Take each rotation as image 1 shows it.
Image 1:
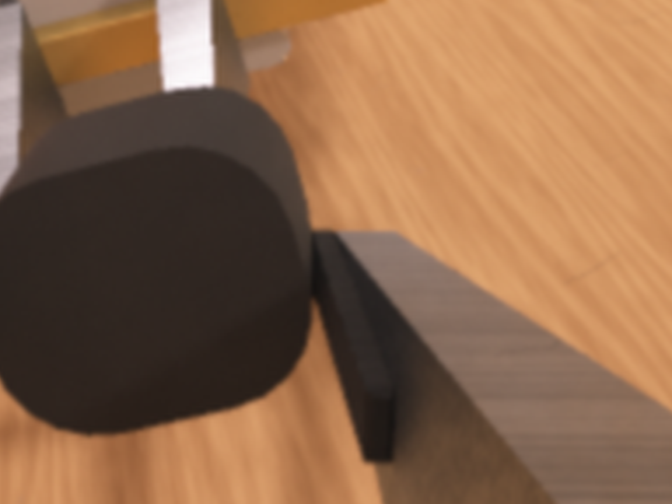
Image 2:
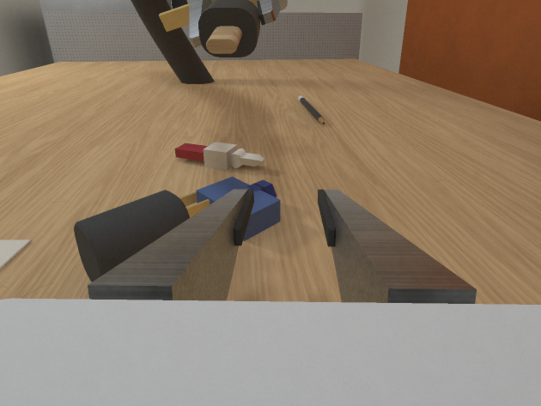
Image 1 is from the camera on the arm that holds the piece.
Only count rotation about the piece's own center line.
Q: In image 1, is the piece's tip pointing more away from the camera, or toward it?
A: Away
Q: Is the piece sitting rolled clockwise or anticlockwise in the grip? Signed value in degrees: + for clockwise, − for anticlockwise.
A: -17
